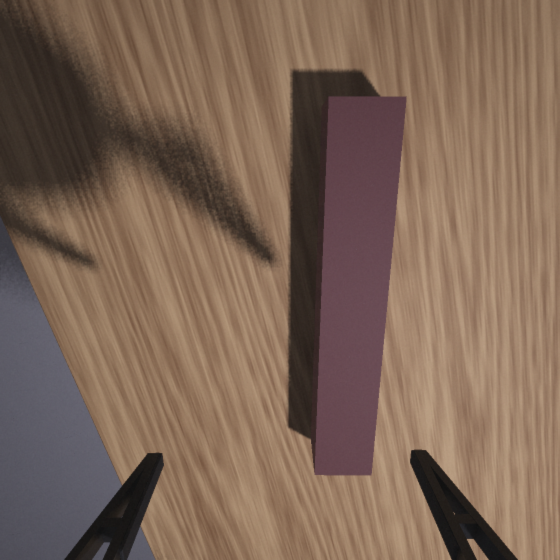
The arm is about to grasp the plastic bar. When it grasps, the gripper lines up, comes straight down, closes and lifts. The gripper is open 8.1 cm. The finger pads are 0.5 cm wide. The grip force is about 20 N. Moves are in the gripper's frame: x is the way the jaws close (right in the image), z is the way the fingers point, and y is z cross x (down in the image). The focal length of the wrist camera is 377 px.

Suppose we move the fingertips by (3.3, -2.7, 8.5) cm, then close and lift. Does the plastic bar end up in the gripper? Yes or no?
Yes
